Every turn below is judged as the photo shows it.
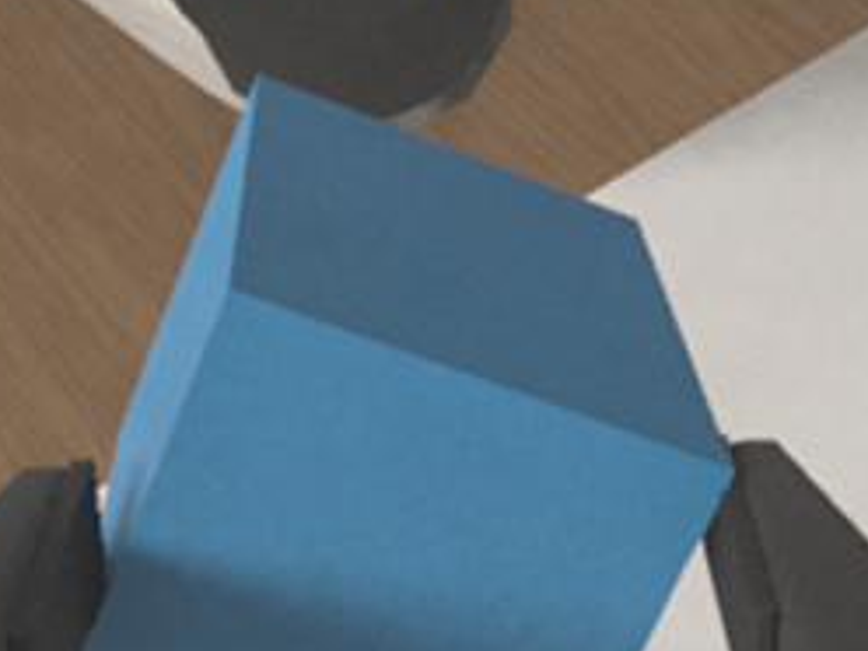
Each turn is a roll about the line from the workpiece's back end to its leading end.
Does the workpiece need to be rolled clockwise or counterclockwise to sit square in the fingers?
Counterclockwise

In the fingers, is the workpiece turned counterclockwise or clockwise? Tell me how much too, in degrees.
Clockwise, 25°
